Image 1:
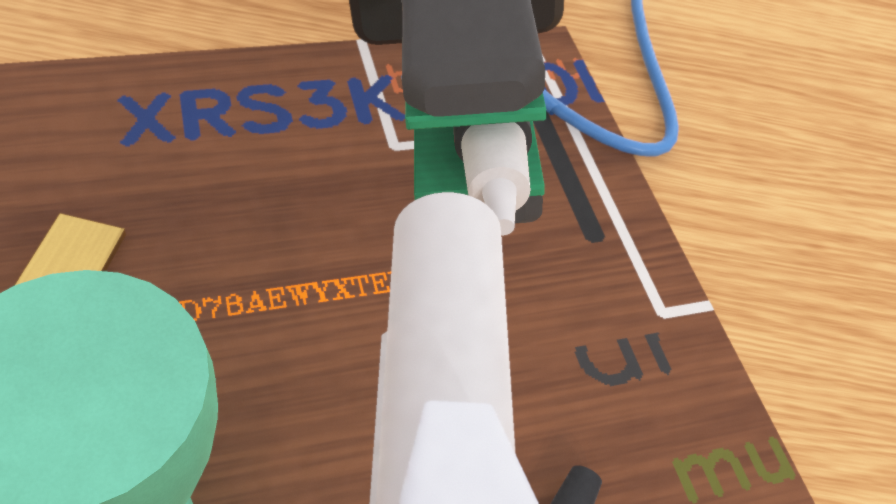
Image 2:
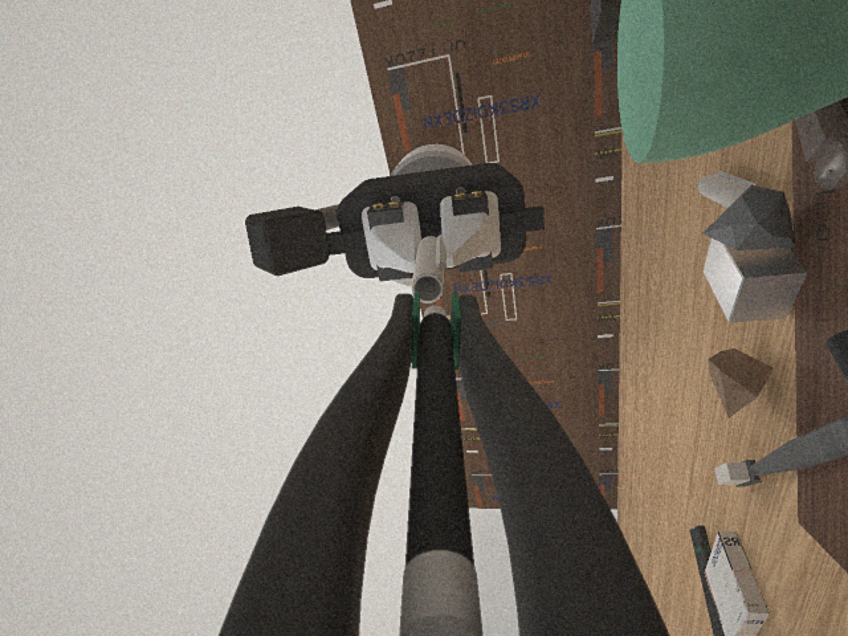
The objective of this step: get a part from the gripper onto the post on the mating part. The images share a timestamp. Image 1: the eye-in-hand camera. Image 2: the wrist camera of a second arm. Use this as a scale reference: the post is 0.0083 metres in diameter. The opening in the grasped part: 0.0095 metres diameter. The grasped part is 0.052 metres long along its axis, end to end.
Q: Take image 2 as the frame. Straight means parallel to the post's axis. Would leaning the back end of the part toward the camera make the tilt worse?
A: Yes
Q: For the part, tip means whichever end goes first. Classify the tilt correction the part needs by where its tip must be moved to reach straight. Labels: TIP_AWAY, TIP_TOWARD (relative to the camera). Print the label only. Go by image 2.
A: TIP_TOWARD
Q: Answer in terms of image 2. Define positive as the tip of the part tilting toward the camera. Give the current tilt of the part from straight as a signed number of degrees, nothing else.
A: -2
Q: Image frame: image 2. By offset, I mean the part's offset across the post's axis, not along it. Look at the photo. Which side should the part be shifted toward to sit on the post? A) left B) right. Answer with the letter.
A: B
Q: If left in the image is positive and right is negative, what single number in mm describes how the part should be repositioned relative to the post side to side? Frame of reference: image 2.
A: -3 mm
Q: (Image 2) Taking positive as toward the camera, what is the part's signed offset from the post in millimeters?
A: +6 mm
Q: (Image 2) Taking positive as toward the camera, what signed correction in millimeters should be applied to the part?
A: -6 mm
